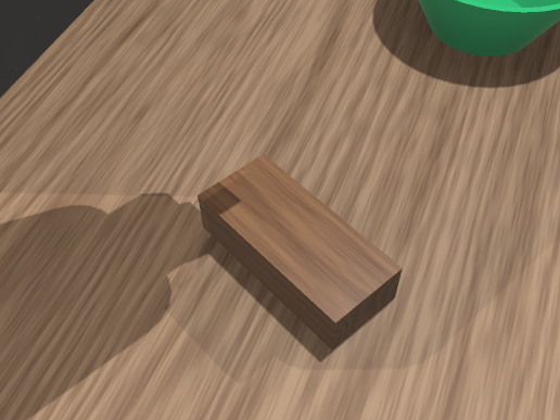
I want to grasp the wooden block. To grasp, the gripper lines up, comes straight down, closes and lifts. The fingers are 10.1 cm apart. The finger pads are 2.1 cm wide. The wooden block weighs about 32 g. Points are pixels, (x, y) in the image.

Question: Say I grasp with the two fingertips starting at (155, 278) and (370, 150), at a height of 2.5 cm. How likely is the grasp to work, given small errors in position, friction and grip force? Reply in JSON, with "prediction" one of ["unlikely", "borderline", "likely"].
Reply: {"prediction": "unlikely"}
